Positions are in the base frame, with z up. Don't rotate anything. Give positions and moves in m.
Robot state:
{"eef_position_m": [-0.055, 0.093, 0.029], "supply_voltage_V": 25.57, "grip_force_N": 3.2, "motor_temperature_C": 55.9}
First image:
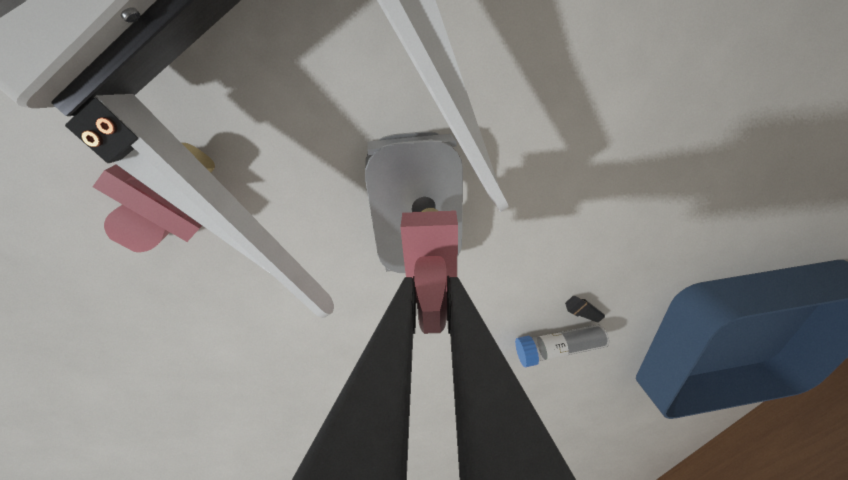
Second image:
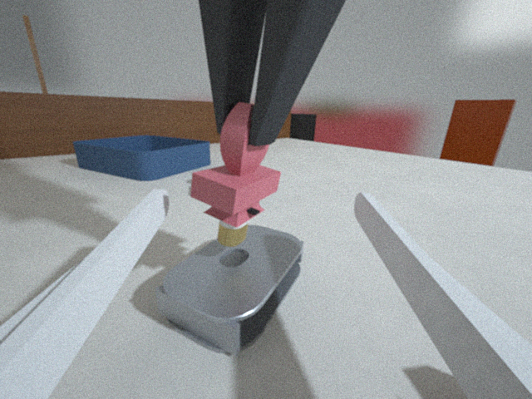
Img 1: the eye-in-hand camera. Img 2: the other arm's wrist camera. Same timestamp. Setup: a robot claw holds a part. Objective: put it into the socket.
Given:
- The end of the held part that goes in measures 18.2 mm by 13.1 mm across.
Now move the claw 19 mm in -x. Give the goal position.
[-0.074, 0.093, 0.029]
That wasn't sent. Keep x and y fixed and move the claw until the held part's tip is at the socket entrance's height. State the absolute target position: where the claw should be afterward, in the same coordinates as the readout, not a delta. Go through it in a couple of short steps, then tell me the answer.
Now at [-0.055, 0.093, 0.029]
Move by [0.000, 0.000, -0.011]
x: -0.055 + 0.000 = -0.055
y: 0.093 + 0.000 = 0.093
z: 0.029 - 0.011 = 0.018
So: [-0.055, 0.093, 0.018]
